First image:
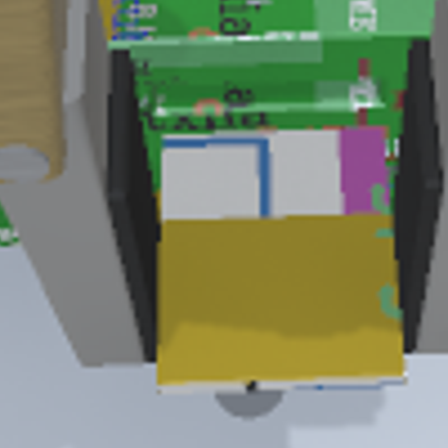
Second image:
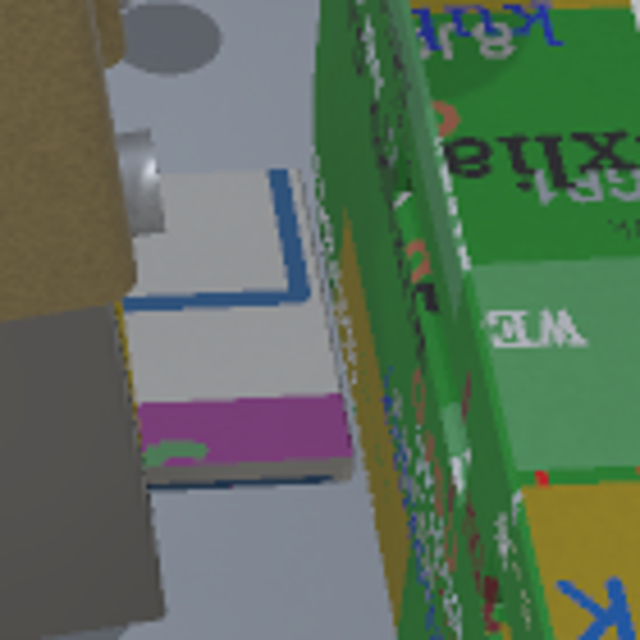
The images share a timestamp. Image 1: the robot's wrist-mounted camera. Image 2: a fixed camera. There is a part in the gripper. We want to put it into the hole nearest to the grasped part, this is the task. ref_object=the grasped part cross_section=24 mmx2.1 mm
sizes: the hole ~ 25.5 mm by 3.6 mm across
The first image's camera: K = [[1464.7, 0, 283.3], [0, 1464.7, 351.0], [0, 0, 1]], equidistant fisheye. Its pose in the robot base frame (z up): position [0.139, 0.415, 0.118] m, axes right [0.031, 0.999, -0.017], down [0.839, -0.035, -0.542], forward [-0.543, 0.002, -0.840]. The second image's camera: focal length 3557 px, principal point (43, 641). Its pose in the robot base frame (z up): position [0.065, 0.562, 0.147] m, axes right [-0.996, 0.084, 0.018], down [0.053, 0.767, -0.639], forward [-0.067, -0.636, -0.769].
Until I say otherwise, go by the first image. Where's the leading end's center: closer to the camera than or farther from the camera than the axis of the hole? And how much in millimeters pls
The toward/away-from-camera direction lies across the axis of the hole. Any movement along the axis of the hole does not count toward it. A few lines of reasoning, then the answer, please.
The first image: leading end at (273, 136), hole at (268, 97)
The second image: leading end at (326, 320), hole at (430, 316)
Let g be the gap along the axis, d the offset away from the first image's camera, and s the offset to the right in the first image
s ≈ 0.4 mm
In the first image it looks 4.3 mm out along the axis: 0.73 g + 0.68 d = 4.3
In the second image it looks 6.1 mm out along the axis: 0.98 g + 0.13 d - 0.13 s = 6.1
Solving: g = 6.3 mm, d = -0.5 mm
=> Closer, 0.5 mm
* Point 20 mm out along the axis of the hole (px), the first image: (272, 237)
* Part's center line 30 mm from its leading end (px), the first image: (281, 368)
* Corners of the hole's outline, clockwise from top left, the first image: (153, 90), (381, 82), (380, 104), (156, 112)
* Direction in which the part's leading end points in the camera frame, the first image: [-0.03, -0.84, 0.54]
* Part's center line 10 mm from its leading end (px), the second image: (158, 328)
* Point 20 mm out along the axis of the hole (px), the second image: (95, 332)
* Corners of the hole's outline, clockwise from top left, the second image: (401, 148), (467, 453), (460, 495), (395, 191)
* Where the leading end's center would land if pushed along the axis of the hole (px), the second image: (431, 315)
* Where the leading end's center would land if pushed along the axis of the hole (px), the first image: (271, 93)
